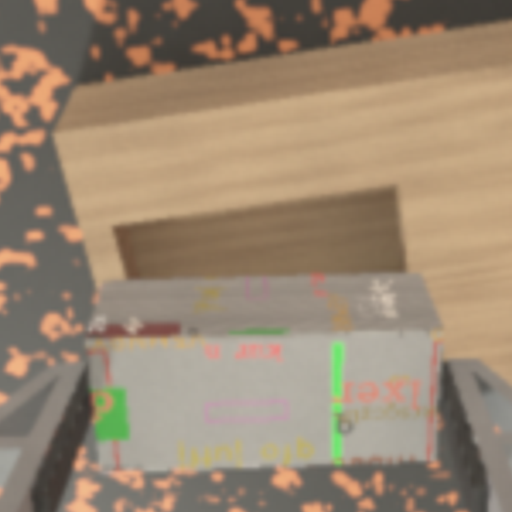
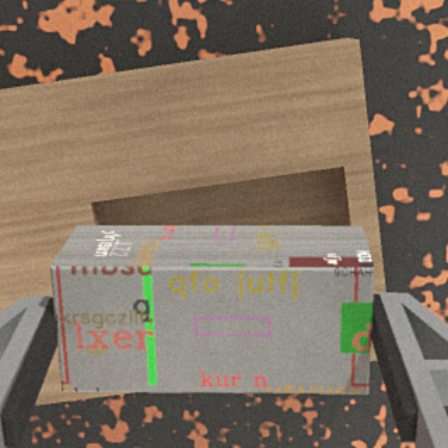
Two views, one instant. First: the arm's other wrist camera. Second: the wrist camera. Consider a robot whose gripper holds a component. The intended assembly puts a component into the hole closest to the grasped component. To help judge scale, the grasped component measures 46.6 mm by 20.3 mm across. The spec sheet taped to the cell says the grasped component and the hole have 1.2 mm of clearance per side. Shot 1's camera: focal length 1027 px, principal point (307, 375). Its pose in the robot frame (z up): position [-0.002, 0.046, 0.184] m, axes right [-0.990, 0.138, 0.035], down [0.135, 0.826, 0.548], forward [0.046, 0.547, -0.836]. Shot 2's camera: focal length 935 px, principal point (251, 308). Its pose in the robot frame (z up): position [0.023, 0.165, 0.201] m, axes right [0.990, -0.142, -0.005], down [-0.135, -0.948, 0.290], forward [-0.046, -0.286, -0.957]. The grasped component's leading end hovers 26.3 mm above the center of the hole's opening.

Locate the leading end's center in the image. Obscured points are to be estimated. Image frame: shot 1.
(264, 337)
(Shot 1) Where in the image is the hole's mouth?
(265, 264)
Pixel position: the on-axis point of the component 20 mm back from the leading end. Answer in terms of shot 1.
(268, 401)
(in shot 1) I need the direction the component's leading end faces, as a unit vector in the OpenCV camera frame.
[-0.06, -0.46, 0.88]
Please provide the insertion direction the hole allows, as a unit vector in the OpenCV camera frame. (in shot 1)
[-0.04, -0.55, 0.84]
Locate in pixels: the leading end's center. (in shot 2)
(221, 282)
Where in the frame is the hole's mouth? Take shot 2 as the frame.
(225, 241)
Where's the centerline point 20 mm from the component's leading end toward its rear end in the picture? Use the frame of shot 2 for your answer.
(213, 331)
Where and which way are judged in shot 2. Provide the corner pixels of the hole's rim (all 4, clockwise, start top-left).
(90, 202), (344, 166), (357, 280), (112, 314)
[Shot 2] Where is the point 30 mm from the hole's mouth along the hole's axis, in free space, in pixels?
(219, 282)
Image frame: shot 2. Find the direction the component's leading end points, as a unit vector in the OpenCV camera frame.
[0.03, -0.38, 0.92]
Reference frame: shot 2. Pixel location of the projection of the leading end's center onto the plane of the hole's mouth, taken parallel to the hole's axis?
(226, 247)
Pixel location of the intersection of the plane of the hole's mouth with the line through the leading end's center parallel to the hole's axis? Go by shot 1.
(264, 259)
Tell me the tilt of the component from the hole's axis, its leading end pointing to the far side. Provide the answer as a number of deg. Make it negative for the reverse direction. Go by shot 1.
+6
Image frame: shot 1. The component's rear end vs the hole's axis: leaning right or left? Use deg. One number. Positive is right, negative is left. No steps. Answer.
+1
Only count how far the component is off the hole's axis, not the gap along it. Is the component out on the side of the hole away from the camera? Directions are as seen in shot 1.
No
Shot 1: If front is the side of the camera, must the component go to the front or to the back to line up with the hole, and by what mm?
To the back, 1.0 mm.
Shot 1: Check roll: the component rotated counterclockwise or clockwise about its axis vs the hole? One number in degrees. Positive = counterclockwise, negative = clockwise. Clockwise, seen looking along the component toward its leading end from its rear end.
-8
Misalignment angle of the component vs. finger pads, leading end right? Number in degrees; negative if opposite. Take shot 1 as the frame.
-3
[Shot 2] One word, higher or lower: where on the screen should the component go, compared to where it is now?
higher
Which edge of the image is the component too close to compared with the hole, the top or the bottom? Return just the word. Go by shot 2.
bottom
